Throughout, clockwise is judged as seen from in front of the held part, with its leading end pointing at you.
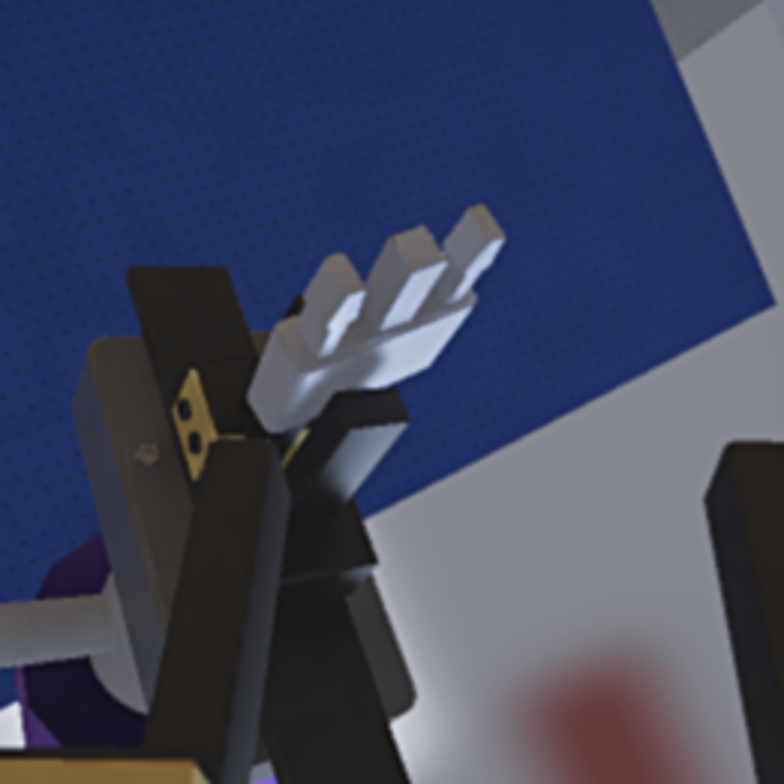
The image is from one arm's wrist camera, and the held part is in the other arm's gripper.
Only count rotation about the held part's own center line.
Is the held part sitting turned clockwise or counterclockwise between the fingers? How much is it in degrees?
Counterclockwise, 13.5 deg
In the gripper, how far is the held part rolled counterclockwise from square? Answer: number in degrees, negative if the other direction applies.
+13.5
